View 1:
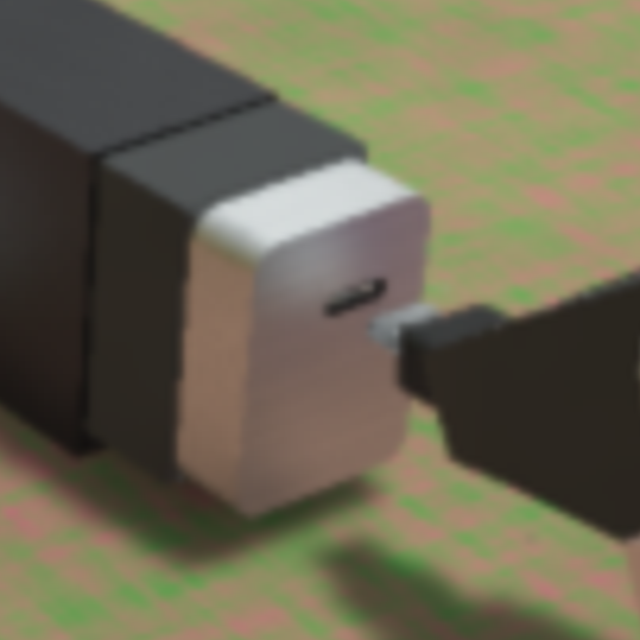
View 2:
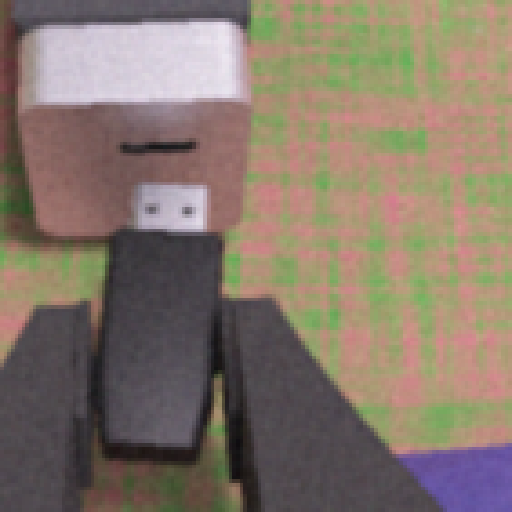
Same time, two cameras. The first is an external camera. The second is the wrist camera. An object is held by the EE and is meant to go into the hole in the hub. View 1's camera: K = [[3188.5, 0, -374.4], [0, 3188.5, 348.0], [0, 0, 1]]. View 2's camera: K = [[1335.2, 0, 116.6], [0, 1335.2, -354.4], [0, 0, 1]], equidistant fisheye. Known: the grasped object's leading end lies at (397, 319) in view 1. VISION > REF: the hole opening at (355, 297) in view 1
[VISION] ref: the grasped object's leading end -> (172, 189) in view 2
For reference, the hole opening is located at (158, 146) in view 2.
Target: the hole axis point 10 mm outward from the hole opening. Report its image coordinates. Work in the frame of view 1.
(424, 336)

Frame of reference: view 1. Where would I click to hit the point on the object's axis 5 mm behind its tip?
(428, 337)

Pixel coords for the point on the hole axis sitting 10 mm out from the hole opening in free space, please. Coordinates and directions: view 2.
(161, 229)

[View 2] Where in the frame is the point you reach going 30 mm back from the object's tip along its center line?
(149, 449)

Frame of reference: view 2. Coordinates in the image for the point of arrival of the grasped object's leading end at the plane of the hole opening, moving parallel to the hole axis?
(170, 149)

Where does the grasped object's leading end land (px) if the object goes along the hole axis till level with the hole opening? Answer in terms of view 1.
(364, 300)

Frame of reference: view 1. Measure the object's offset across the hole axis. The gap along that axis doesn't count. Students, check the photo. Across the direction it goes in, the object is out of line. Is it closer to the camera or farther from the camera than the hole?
Farther

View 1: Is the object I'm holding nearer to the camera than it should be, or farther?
It's farther than it should be.

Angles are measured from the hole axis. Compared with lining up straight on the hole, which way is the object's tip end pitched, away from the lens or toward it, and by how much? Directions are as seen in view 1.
Away from the lens, 8°

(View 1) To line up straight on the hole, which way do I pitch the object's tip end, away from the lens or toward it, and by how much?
Toward the lens, 8°
